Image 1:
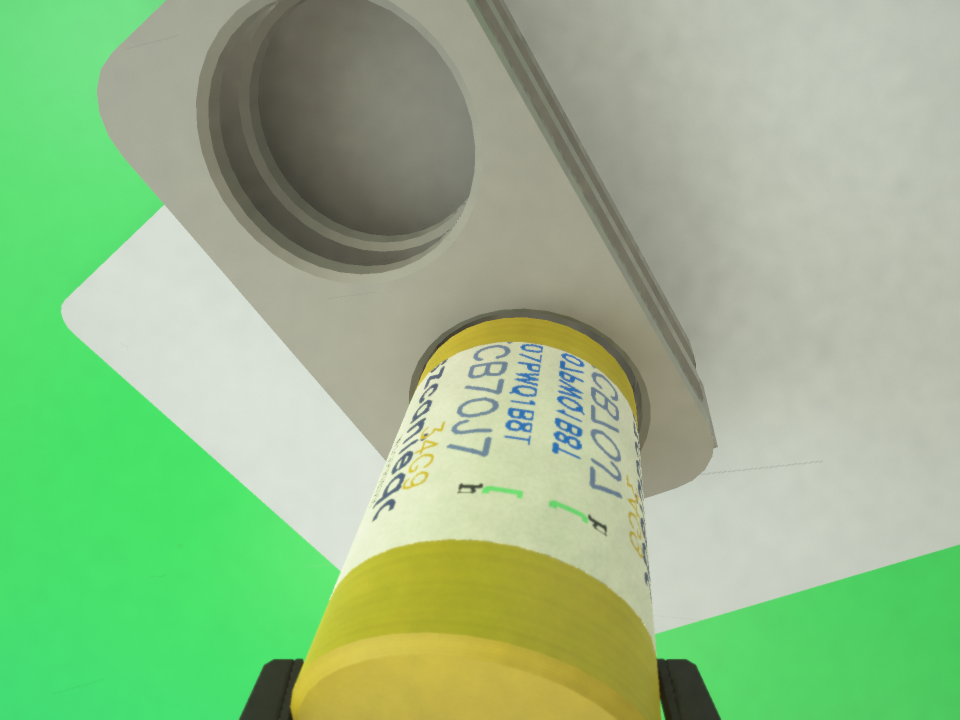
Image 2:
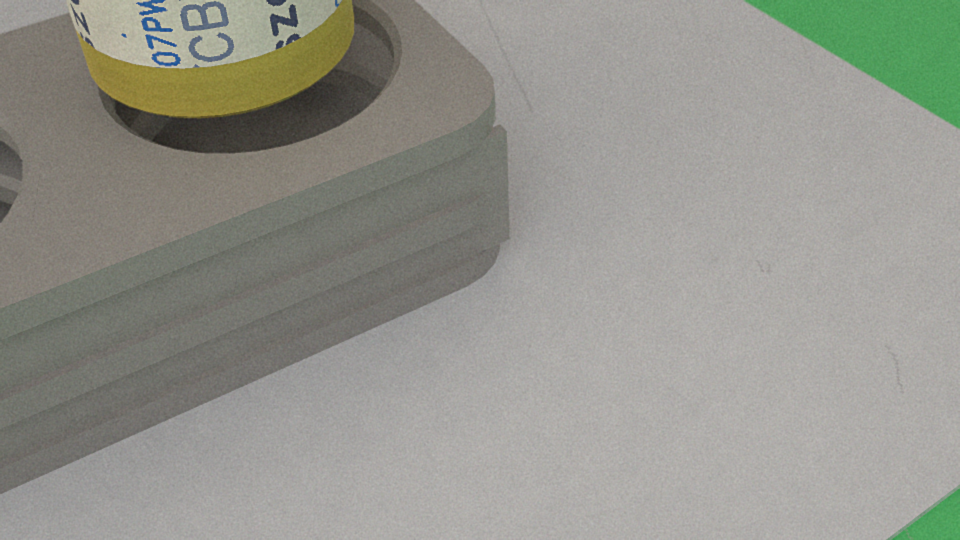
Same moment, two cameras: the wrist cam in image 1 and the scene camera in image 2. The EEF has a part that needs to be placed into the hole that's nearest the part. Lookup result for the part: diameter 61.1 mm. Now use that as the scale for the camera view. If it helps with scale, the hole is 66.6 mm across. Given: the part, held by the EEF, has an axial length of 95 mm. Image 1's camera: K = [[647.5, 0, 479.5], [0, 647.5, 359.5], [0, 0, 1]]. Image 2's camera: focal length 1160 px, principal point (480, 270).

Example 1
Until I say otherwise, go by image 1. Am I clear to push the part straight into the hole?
No. Shift the part 5.6 mm farther from the camera. Then slide it straight in.
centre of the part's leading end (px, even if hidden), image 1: (524, 408)
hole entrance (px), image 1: (526, 415)
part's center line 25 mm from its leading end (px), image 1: (515, 468)
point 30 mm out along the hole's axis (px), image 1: (515, 487)
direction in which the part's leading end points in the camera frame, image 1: [0.15, -0.53, 0.83]
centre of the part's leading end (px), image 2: (223, 42)
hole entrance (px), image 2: (251, 58)
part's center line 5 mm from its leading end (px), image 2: (219, 24)
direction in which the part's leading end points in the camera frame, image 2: [0.04, 0.71, 0.70]
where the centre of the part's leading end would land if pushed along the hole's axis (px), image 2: (227, 59)
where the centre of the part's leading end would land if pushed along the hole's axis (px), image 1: (526, 399)
